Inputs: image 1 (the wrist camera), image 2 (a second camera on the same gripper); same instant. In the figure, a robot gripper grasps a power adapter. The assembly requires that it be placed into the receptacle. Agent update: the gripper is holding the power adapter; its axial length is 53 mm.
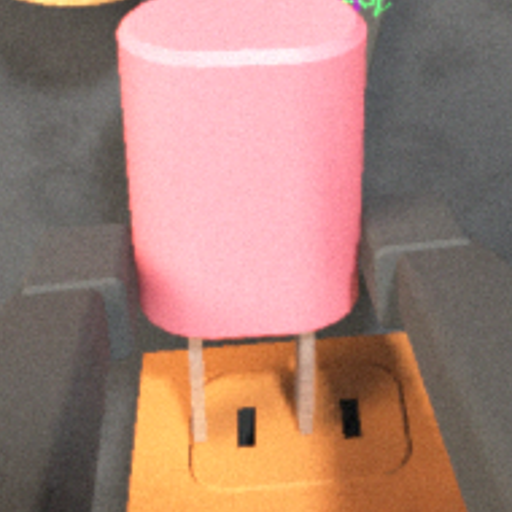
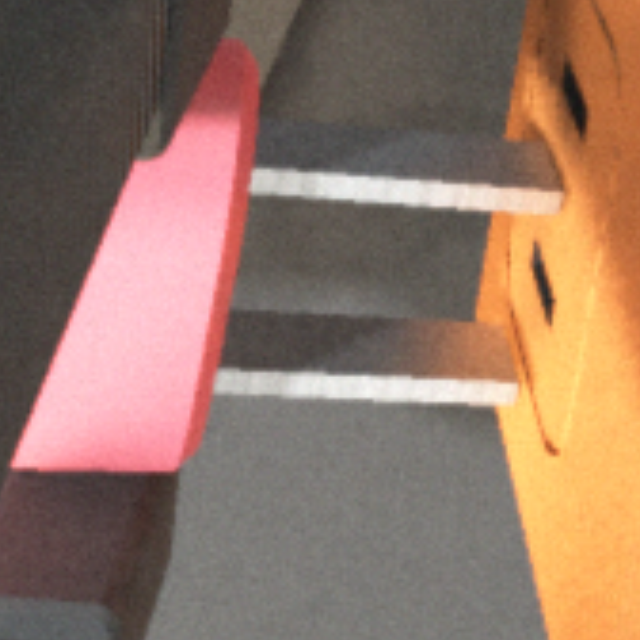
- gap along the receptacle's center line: 1 mm
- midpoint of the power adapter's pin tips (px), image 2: (534, 271)
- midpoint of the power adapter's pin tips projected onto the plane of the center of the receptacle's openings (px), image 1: (252, 426)
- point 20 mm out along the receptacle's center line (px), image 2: (222, 186)
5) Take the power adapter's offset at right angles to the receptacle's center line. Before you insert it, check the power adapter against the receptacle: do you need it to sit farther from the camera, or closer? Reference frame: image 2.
Closer
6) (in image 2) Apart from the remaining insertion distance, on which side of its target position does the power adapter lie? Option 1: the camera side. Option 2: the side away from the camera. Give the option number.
2
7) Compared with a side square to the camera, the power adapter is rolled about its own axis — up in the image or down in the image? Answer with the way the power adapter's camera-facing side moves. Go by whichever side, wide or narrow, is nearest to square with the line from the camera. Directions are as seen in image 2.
down
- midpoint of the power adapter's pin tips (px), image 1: (252, 422)
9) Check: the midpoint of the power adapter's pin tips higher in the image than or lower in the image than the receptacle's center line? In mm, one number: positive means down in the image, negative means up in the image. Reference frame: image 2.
5
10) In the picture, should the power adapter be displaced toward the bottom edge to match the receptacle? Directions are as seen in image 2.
No
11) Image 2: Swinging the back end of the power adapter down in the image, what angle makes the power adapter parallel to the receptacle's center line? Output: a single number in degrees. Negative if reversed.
3.3
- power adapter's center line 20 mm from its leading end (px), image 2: (204, 250)
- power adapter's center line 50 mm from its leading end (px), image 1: (243, 46)
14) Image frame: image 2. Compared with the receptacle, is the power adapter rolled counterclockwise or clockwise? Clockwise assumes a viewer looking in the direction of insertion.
counterclockwise
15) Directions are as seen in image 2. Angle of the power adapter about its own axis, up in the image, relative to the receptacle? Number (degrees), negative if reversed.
3.1
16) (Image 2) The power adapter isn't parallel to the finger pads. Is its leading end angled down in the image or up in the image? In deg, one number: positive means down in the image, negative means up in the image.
4.0
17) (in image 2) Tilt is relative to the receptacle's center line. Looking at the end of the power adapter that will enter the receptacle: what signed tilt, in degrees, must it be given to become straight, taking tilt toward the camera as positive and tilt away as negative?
1.9°
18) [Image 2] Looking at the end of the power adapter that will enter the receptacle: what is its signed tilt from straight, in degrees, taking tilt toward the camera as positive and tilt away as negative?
-1.9°
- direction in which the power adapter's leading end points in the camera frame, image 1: [-0.02, 0.86, 0.51]
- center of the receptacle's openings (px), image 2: (558, 191)
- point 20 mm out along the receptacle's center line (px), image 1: (287, 289)
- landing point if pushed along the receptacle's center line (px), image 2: (544, 271)
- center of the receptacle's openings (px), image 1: (298, 422)
